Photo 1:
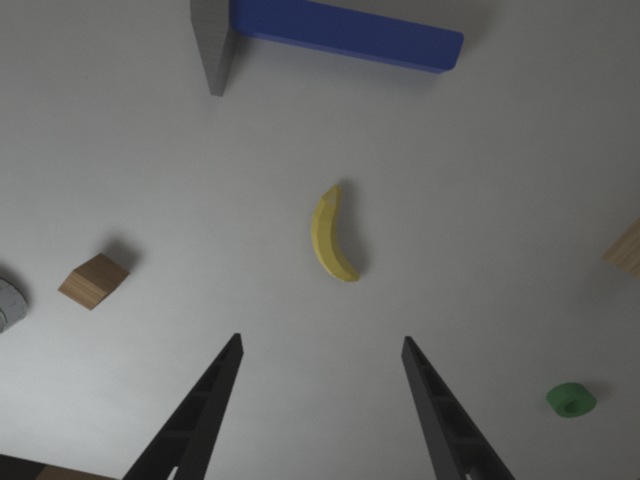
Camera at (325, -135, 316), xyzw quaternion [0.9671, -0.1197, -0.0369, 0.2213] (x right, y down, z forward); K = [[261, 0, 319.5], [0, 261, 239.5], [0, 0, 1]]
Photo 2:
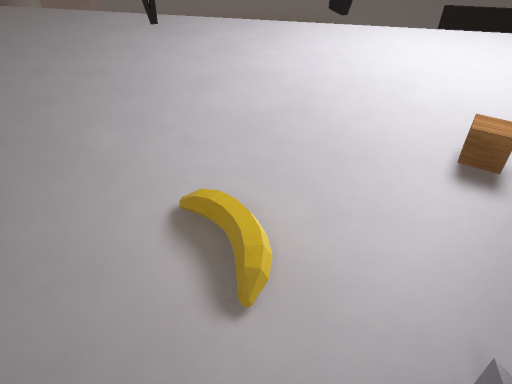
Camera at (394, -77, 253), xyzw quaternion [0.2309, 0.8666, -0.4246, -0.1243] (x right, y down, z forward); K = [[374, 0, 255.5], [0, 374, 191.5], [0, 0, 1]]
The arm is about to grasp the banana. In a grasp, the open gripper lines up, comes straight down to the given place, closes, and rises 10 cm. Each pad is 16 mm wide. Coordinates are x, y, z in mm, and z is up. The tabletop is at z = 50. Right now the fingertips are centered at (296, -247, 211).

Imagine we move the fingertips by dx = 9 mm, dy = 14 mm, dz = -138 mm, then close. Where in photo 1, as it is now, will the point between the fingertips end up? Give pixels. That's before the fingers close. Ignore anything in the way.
(329, 223)

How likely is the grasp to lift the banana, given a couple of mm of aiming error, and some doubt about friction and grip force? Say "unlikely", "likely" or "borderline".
unlikely
